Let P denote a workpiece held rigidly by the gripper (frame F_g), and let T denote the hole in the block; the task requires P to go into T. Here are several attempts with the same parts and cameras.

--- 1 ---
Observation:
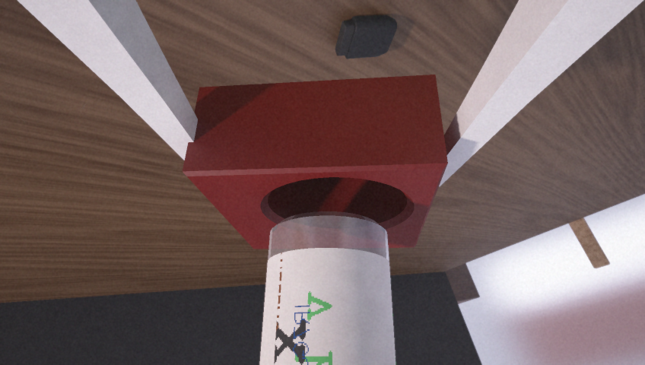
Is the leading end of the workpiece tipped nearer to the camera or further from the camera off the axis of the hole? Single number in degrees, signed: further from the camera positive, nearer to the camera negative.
0
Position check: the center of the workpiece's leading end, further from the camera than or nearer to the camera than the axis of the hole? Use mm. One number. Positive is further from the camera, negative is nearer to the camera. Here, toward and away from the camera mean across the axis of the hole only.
-0.3
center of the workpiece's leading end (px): (328, 230)
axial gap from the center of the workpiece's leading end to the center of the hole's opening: 6.3 mm

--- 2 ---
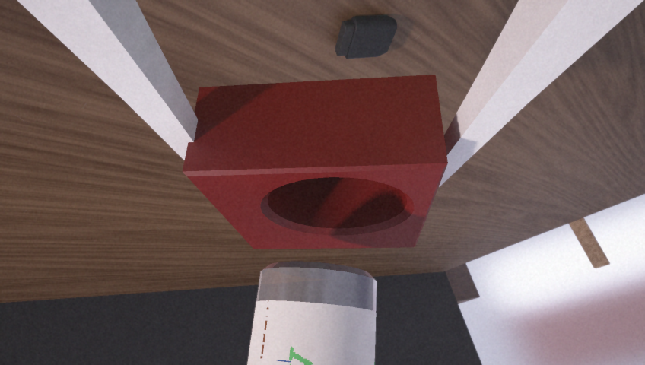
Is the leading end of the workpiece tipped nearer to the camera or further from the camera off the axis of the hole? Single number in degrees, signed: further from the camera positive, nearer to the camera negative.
-4
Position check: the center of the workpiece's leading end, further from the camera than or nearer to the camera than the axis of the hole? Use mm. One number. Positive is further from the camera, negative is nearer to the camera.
6.1
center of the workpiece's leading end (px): (318, 271)
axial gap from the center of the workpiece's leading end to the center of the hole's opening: 17.4 mm

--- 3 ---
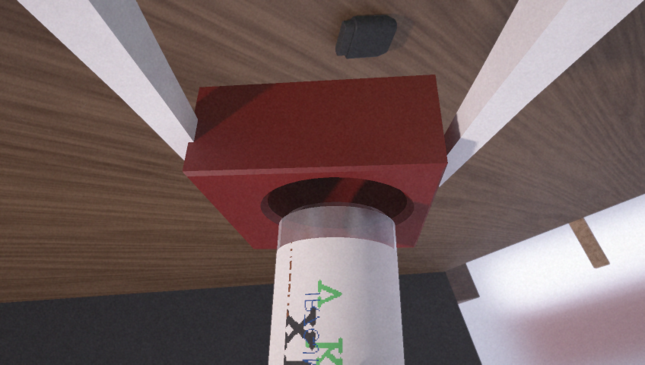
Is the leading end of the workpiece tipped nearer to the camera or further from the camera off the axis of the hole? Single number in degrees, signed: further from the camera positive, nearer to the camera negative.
0
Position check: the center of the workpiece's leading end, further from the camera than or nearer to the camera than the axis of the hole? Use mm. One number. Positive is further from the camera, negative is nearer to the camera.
0.0
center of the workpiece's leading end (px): (336, 221)
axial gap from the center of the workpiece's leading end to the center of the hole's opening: 3.4 mm

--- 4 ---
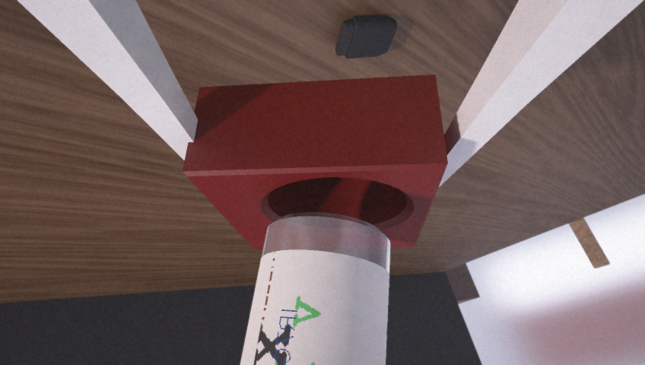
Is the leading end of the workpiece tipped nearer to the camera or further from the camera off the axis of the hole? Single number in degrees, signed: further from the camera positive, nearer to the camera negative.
1
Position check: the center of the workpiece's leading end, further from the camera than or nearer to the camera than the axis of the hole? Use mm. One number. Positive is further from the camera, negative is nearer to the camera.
-5.8
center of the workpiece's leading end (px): (328, 233)
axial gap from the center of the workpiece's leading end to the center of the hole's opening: 9.1 mm

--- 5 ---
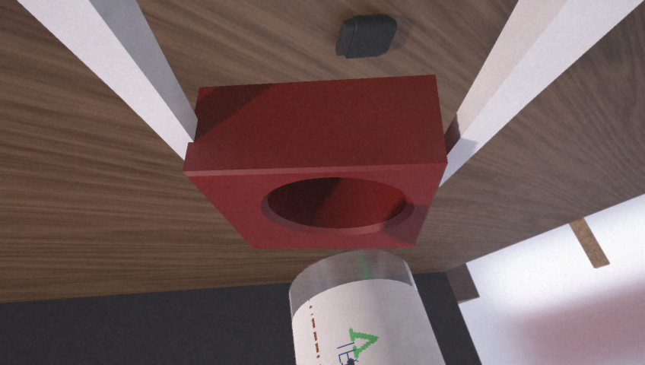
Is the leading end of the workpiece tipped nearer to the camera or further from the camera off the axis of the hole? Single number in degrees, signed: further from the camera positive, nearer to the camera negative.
19
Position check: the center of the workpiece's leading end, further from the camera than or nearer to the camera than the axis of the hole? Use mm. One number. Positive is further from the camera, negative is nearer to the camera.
1.5
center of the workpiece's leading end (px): (348, 280)
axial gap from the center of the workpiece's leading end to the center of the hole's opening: 20.9 mm

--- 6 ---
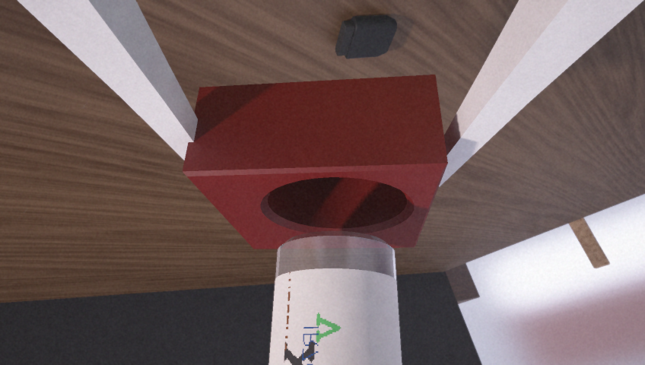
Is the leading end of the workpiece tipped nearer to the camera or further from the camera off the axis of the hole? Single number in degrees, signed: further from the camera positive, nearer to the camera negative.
0
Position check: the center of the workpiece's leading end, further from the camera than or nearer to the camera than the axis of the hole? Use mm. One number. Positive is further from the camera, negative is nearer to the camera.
2.5
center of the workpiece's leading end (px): (335, 247)
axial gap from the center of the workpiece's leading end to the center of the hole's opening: 10.8 mm
